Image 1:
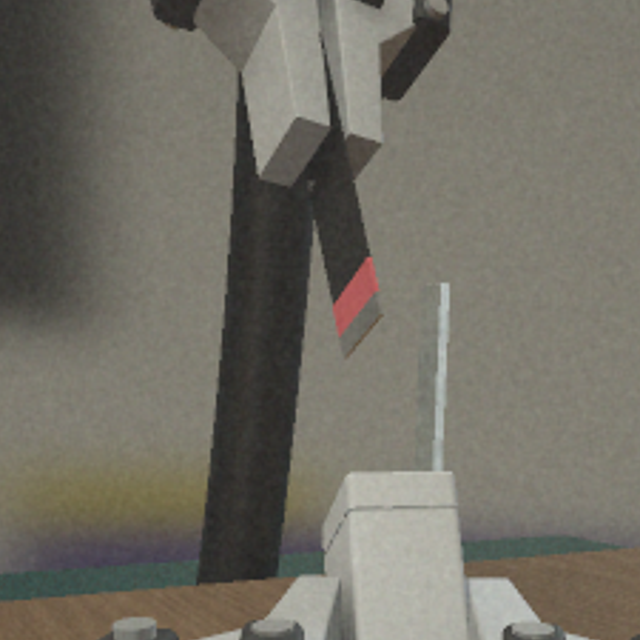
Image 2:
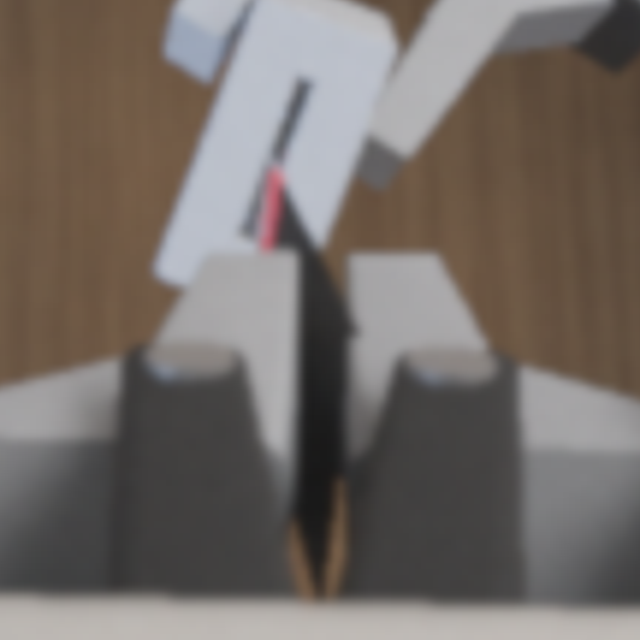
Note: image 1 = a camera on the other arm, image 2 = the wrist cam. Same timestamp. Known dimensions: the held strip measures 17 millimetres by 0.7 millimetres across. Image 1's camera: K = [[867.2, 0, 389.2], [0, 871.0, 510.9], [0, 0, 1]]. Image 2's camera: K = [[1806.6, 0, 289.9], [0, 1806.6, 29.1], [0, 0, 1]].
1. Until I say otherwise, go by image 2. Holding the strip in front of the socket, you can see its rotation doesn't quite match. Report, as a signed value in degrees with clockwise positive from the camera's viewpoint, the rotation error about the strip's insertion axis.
-13 degrees

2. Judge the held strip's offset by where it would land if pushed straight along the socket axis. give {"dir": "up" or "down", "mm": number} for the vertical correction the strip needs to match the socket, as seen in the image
{"dir": "up", "mm": 3}

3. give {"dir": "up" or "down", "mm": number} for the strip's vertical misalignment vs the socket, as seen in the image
{"dir": "down", "mm": 3}

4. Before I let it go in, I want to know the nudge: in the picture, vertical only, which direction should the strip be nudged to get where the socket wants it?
Up

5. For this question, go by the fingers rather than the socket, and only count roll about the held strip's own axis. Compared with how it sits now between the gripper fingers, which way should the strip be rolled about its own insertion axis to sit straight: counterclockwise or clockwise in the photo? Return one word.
counterclockwise

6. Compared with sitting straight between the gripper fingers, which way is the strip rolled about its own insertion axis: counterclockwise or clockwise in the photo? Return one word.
clockwise

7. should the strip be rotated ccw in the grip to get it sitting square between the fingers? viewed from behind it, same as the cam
yes

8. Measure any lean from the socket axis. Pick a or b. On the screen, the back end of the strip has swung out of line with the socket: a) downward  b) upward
a

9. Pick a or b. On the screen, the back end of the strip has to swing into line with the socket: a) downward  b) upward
b

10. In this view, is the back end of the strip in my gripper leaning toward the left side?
No

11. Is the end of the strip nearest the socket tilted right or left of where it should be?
left

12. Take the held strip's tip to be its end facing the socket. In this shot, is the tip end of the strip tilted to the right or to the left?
It's tilted to the left.
